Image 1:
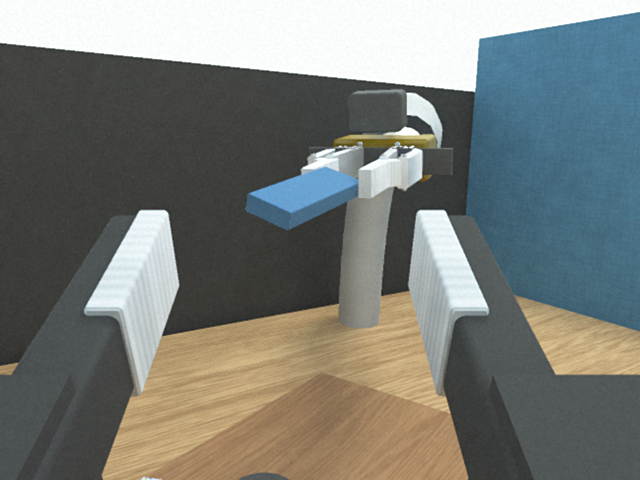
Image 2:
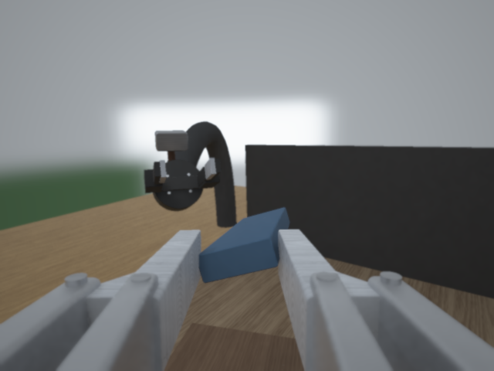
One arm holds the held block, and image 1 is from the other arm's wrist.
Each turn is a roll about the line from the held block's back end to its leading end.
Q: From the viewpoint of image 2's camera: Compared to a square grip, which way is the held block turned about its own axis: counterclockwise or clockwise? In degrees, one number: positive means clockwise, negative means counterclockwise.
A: -16

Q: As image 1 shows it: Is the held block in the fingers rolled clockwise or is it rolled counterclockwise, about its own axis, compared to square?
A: clockwise

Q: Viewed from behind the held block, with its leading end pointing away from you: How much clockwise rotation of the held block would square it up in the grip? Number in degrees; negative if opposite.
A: 16

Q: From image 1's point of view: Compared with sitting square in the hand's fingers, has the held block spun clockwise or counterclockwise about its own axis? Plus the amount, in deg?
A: clockwise, 16 degrees

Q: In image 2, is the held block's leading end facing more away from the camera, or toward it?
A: away
